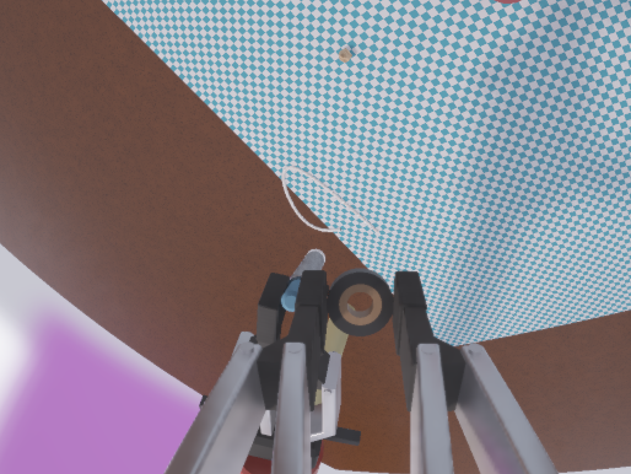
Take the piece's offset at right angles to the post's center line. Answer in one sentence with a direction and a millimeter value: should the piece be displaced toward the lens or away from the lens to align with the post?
It should be displaced 10.3 mm away from the lens.
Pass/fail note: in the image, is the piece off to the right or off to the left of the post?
Off to the right
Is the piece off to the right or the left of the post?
It's off to the right.
